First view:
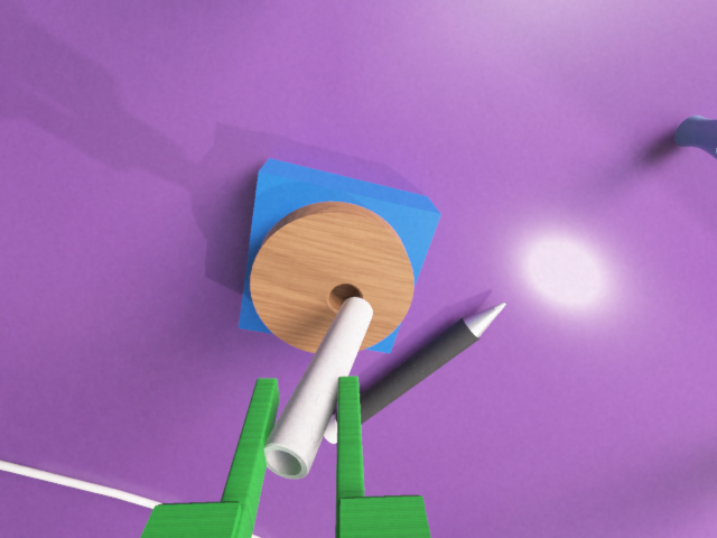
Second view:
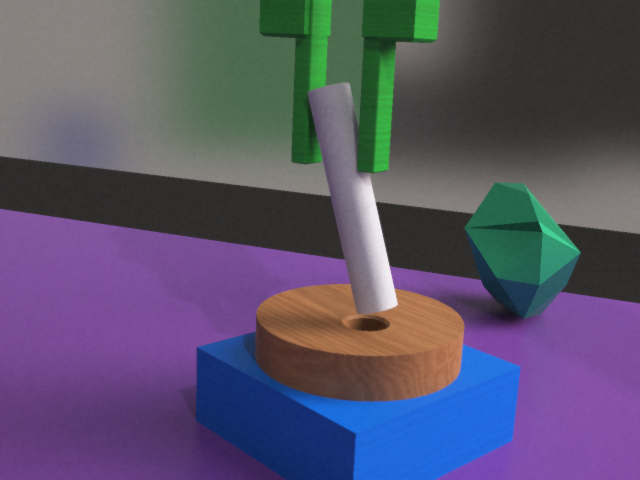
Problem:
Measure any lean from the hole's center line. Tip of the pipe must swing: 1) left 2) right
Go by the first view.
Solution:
1

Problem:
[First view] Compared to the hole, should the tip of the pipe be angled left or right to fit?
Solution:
Left.

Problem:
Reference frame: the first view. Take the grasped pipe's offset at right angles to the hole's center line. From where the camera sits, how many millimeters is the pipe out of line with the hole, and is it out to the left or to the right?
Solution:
4.3 mm, to the right

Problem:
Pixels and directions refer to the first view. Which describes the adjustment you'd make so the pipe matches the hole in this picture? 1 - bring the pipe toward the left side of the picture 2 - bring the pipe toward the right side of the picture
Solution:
1

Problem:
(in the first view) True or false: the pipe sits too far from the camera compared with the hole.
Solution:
True

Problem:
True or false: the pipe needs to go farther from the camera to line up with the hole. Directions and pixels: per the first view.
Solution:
False

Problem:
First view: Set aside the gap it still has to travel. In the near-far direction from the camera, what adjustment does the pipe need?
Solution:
Move it nearer the camera.
